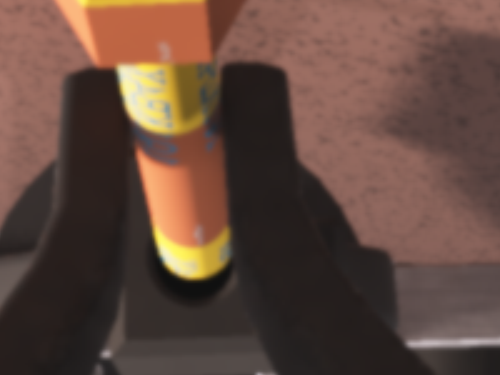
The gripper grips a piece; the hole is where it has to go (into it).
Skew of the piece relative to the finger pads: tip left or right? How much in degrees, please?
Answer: right, 3°
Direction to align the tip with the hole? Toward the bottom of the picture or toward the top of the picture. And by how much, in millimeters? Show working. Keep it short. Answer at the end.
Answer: Tip at [196, 239], hole at [195, 255]
Gap along the axis ≈ 11.0 mm
Pushed straight in, it lands at [195, 253]
Its miss has a component of 1.5 px toward the top of the picture
Scale that way ≈ 8.19 px/mm
Offset = 1.5 / 8.19 = 0.2 mm
Answer: down, 0.2 mm
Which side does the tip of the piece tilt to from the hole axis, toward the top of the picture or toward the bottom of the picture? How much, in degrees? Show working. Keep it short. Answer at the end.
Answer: Tip at [196, 239]
50 mm back along its center line: [166, 57]
If it were straight, that would be at [200, 148]
The difference has a component of 93.2 px toward the top of the picture
At about 11.19 px/mm, that's 93.2 / 11.19 = 8.3 mm
Its rear end leans asin(8.3 / 50) = 10° that way, so its tip points toward the bottom of the picture
Answer: down, 10°
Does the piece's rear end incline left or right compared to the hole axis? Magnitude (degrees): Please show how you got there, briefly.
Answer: Tip at [196, 239]
50 mm back along its center line: [166, 57]
If it were straight, that would be at [200, 148]
The difference has a component of 34.1 px left
At about 11.26 px/mm, that's 34.1 / 11.26 = 3.0 mm
Its rear end leans asin(3.0 / 50) = 3° that way, so its tip points right
Answer: left, 3°
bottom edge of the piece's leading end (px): [195, 277]
